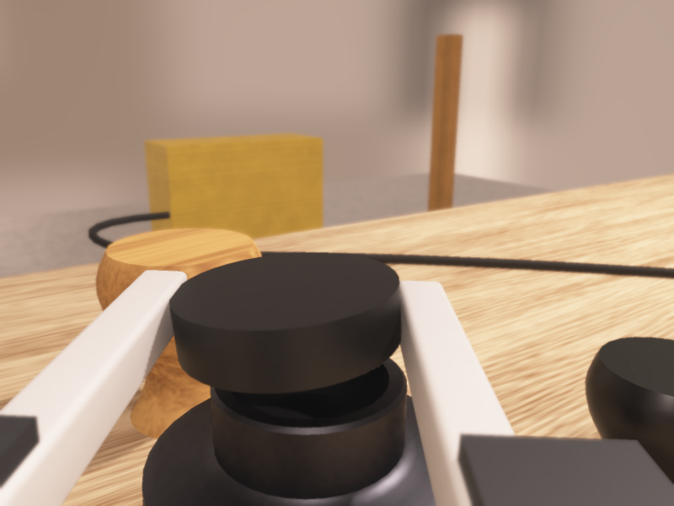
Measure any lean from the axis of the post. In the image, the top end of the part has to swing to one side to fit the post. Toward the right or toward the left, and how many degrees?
Toward the right, 4°
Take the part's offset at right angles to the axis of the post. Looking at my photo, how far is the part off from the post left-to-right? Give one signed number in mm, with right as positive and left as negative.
-4 mm
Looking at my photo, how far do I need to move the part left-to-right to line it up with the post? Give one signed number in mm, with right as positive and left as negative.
+4 mm
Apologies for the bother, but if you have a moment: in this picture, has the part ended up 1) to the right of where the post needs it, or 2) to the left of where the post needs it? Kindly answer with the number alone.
2
